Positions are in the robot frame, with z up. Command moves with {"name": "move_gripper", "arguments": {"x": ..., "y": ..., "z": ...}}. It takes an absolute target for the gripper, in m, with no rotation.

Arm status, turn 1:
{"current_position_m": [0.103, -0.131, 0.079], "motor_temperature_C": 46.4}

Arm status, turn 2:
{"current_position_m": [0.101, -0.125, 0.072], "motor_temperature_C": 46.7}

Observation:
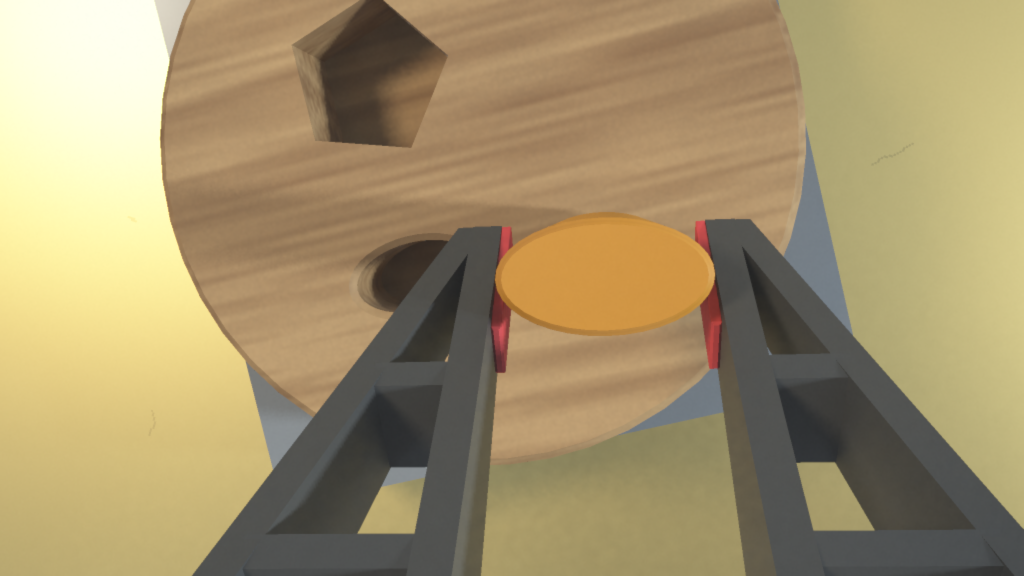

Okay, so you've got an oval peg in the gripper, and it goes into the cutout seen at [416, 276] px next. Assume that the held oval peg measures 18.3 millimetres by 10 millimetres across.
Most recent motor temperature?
46.7 C
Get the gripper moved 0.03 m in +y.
{"name": "move_gripper", "arguments": {"x": 0.101, "y": -0.095, "z": 0.072}}
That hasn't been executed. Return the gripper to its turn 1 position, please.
{"name": "move_gripper", "arguments": {"x": 0.103, "y": -0.131, "z": 0.079}}
